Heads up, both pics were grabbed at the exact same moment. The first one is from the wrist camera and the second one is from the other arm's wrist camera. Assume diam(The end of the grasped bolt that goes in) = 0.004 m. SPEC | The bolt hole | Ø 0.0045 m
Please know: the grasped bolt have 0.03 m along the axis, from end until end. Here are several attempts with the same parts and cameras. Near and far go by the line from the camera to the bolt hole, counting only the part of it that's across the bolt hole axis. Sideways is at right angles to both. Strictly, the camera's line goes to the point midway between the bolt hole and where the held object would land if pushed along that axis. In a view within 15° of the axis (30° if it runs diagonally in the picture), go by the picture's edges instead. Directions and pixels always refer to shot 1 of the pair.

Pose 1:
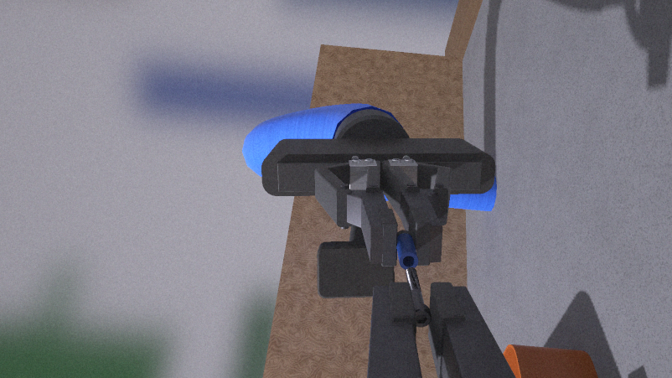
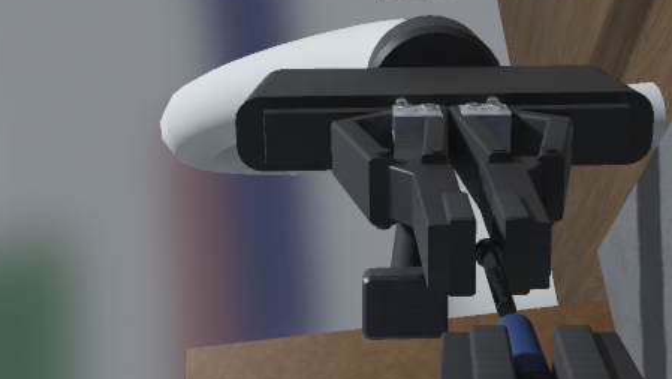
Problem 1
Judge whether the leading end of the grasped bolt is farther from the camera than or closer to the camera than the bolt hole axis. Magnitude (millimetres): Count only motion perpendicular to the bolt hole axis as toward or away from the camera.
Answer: 0.0 mm

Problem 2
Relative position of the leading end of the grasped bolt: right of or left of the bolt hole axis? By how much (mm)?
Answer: 0.0 mm

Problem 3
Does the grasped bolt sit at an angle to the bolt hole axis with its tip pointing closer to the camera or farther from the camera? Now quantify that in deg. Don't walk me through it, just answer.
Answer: 0°

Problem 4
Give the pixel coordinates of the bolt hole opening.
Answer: (408, 261)

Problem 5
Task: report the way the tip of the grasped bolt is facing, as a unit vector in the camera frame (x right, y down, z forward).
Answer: [-0.01, -0.25, 0.97]

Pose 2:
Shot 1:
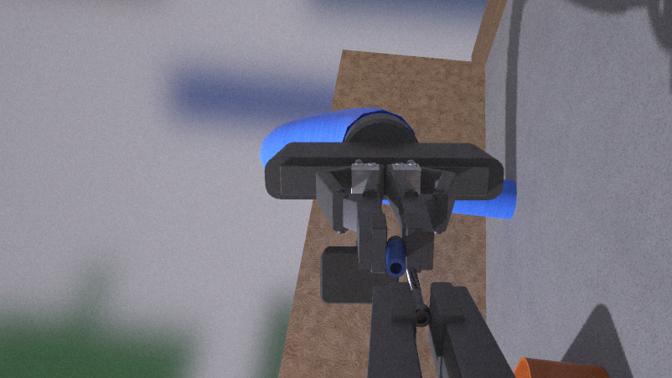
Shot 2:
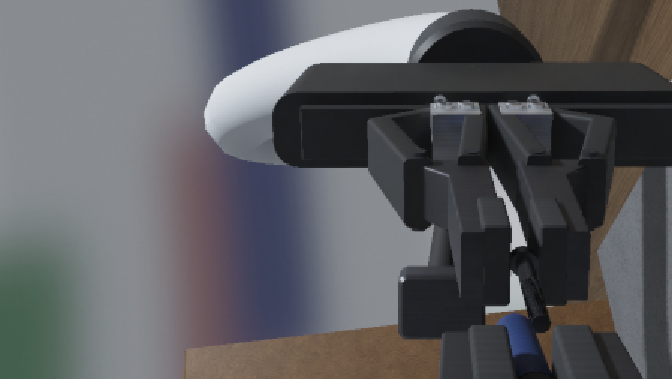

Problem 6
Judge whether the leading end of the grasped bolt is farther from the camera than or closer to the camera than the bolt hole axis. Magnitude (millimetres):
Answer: 0.7 mm farther

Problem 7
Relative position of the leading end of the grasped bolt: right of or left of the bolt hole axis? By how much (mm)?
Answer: 5.4 mm right

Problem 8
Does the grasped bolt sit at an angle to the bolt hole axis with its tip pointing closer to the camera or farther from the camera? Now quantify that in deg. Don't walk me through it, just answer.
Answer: 1° closer

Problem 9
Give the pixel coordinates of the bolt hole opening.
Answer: (396, 268)

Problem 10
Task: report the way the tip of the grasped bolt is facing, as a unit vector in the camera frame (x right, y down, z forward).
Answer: [-0.01, -0.25, 0.97]

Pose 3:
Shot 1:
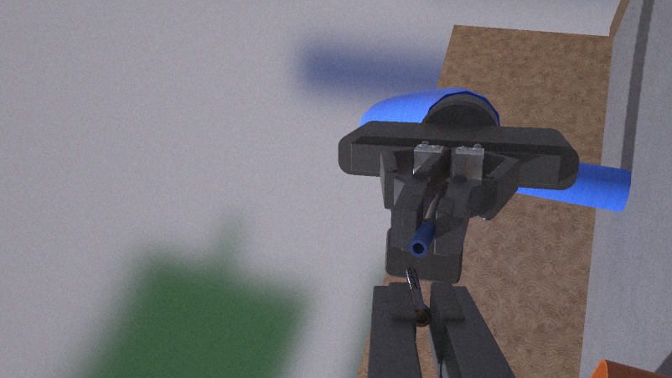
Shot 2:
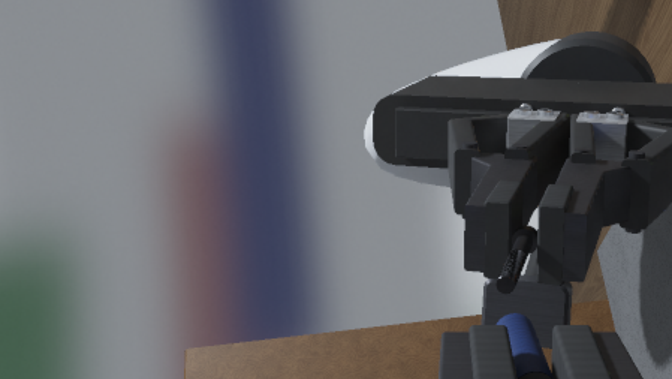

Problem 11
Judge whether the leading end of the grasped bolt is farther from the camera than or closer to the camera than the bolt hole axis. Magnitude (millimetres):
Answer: 2.8 mm farther

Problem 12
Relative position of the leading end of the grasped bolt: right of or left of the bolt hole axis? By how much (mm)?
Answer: 1.4 mm right

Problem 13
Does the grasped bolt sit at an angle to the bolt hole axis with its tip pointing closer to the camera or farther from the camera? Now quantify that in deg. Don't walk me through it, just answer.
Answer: 9° farther

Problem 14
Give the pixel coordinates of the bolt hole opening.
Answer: (418, 248)

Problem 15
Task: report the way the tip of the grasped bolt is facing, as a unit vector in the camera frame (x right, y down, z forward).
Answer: [-0.01, -0.25, 0.97]

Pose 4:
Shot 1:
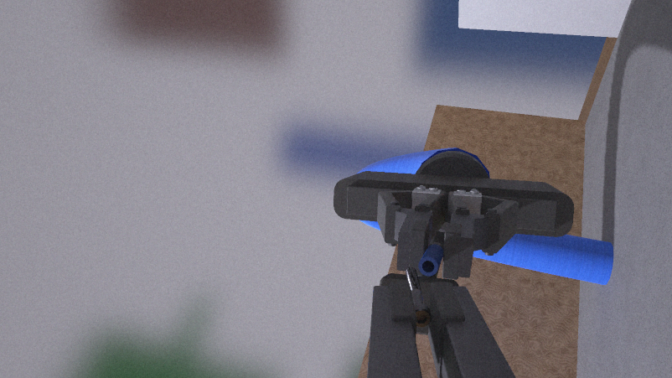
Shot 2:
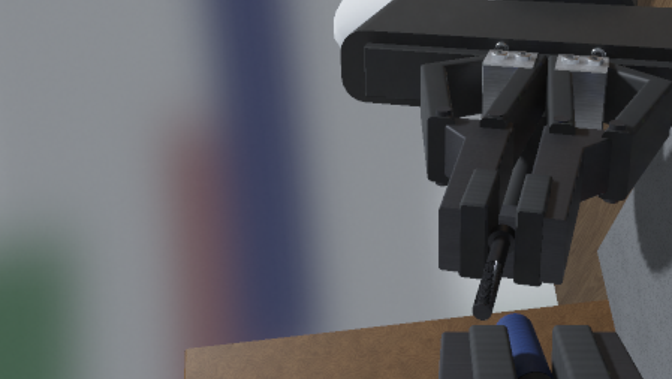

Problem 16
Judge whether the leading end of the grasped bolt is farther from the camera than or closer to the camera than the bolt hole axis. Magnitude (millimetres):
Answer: 2.7 mm farther

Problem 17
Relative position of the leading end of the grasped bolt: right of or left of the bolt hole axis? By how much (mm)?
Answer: 4.5 mm left

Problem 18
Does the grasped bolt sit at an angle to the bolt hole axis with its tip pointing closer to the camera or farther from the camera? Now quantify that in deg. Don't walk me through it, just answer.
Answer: 1° closer

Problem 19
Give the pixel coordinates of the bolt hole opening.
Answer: (428, 266)

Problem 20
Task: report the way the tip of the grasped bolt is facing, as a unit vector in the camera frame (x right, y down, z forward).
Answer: [-0.01, -0.25, 0.97]

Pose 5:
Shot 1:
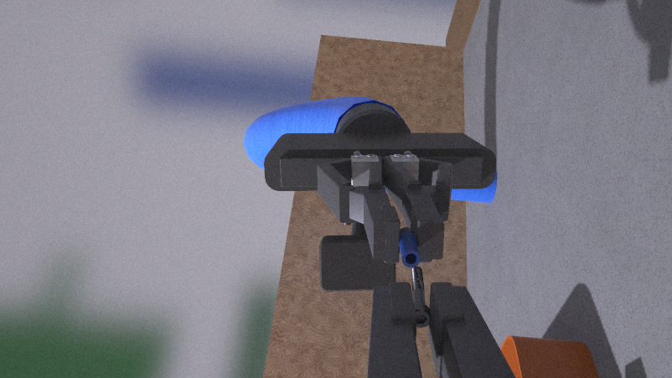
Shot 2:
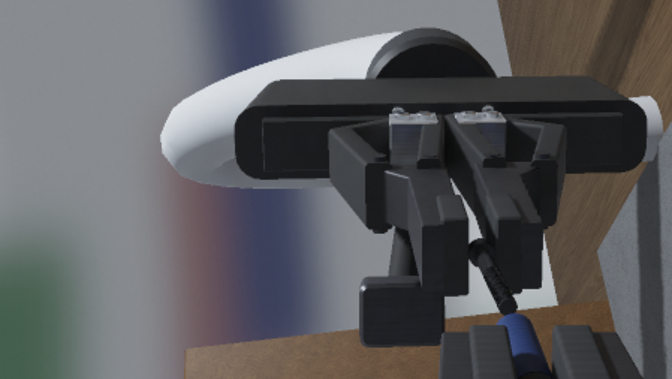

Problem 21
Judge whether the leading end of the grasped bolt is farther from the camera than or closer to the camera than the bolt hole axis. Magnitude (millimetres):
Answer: 0.9 mm closer

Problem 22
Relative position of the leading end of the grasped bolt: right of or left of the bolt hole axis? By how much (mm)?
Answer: 1.1 mm right

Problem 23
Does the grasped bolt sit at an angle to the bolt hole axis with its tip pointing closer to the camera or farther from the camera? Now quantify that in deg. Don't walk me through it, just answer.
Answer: 1° farther

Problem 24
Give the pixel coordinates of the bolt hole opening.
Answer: (411, 258)

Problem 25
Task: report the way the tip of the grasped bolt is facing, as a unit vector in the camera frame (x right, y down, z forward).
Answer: [0.06, -0.27, 0.96]

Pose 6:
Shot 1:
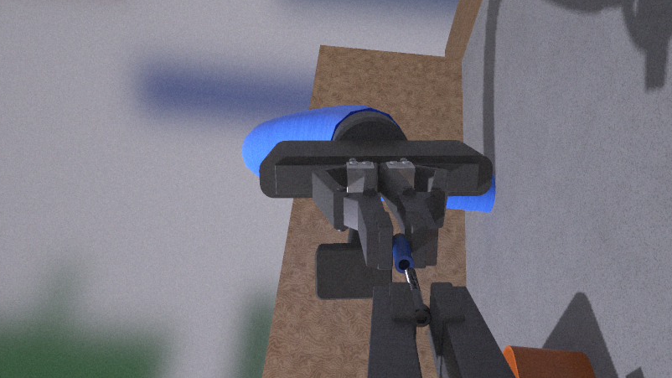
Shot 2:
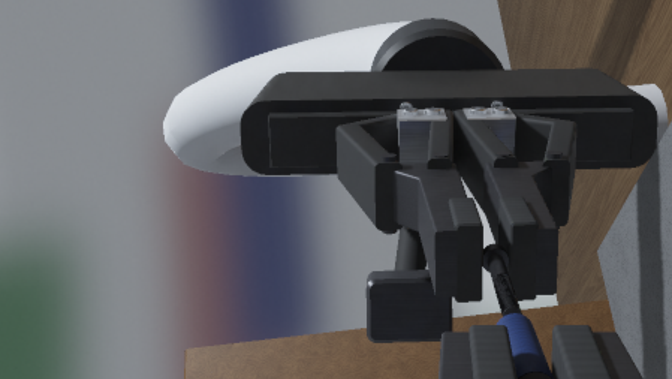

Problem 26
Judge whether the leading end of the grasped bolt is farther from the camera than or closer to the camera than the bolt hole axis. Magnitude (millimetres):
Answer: 1.3 mm closer

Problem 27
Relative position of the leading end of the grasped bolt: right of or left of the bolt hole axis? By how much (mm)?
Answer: 1.5 mm right

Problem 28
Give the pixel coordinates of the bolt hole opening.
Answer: (404, 264)

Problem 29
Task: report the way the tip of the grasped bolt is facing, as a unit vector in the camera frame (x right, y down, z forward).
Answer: [-0.02, -0.25, 0.97]
